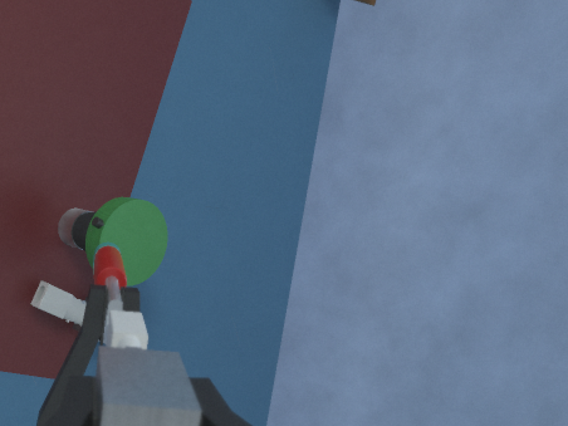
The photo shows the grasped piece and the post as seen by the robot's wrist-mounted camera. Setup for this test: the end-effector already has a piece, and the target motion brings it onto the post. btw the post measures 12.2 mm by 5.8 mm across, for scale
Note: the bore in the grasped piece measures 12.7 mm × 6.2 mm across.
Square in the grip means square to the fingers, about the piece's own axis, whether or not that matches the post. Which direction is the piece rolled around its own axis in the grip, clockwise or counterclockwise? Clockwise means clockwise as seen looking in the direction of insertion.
clockwise
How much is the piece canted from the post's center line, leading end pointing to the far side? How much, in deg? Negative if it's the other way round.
-0.1
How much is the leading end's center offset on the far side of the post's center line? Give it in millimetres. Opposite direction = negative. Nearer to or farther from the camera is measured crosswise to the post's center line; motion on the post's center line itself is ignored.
-0.3
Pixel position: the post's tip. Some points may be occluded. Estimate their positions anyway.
(114, 314)
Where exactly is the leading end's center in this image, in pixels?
(123, 334)
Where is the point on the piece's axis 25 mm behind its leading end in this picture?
(128, 362)
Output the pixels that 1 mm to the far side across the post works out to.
2.4
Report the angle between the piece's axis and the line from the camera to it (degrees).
21.4
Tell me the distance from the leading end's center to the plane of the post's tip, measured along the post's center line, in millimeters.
24.5
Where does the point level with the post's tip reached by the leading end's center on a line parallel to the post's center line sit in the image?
(119, 312)
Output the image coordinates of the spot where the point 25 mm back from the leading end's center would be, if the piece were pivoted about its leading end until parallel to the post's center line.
(127, 362)
